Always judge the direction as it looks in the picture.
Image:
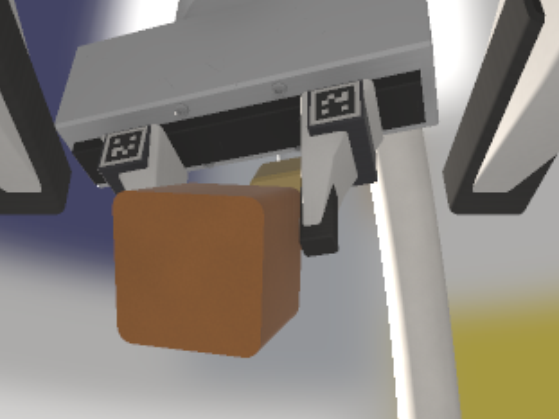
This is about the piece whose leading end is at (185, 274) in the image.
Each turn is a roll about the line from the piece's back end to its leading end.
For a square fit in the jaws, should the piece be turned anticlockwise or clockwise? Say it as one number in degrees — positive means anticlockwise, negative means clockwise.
12

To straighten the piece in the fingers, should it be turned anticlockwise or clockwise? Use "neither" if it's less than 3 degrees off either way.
Anticlockwise
